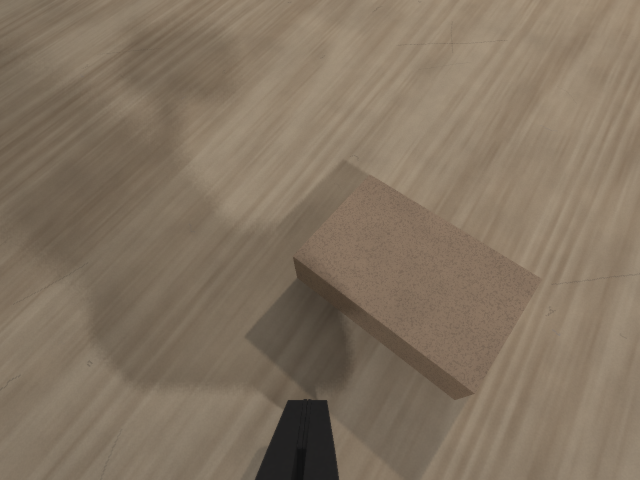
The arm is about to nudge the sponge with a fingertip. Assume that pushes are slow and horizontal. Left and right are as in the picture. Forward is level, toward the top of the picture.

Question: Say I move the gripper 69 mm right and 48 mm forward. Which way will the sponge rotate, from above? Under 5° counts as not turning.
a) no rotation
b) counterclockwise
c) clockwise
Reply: b

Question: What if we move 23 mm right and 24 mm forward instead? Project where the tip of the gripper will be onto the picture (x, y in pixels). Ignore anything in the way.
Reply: [356, 359]

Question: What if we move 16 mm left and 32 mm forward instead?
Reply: [276, 342]
